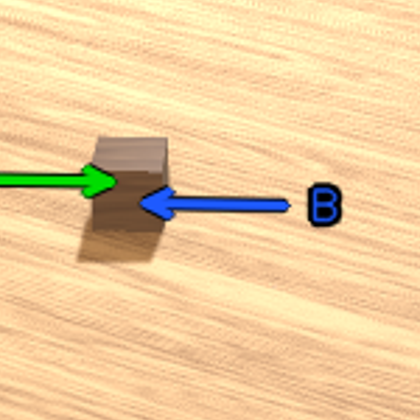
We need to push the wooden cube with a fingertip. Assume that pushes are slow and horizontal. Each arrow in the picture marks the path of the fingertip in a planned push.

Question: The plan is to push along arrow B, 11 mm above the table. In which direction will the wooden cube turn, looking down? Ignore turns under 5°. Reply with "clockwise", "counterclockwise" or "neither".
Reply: clockwise
